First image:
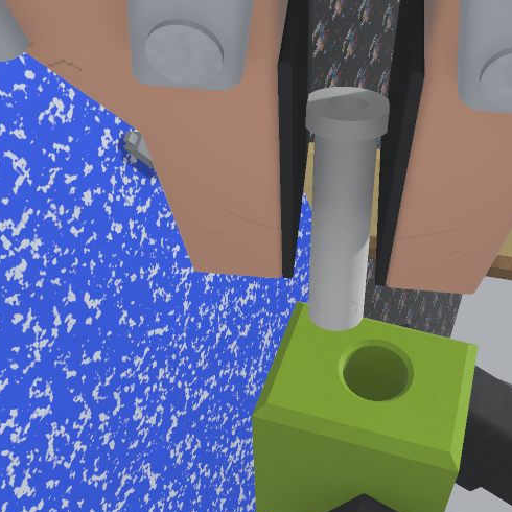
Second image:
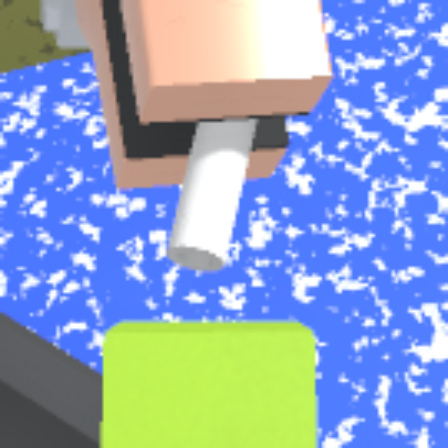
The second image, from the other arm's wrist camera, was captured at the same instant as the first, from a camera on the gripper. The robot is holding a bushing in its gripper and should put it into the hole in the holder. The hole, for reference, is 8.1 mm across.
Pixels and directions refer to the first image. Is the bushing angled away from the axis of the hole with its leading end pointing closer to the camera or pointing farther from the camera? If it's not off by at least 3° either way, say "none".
closer
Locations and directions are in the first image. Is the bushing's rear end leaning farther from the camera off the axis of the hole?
yes
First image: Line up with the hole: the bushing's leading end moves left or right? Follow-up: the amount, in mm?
right, 5 mm
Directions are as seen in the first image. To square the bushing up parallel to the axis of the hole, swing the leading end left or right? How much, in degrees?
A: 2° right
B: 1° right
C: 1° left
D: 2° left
D
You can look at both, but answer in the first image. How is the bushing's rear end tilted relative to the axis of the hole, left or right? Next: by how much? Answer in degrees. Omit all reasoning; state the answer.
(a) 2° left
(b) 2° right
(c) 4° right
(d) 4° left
a
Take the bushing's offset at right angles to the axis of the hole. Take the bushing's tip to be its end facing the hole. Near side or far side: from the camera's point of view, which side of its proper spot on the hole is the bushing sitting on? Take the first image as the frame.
Near side
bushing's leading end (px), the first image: (335, 313)
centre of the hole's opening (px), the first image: (375, 369)
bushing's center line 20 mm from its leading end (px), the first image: (345, 150)
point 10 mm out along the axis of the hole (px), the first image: (384, 318)
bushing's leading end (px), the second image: (195, 259)
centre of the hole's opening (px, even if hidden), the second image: (214, 352)
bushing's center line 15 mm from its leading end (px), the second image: (225, 131)
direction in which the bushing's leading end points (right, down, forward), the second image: [-0.21, 0.91, -0.35]
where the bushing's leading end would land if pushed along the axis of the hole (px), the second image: (195, 366)
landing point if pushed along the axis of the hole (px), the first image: (330, 371)
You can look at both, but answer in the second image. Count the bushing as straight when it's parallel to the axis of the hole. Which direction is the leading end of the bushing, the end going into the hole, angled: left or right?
left
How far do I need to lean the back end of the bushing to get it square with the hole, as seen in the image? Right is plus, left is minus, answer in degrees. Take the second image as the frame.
-12°
